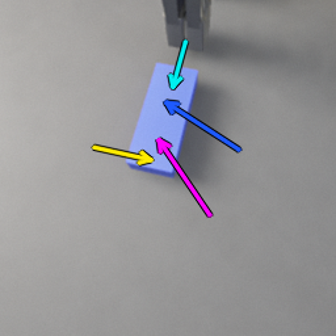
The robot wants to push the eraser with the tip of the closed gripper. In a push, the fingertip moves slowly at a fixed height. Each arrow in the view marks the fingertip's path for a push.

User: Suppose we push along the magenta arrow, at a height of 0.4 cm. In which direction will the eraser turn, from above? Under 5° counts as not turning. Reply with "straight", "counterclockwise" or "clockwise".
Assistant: clockwise

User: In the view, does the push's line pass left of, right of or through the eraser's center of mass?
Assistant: Left of it

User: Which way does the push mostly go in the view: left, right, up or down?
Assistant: up
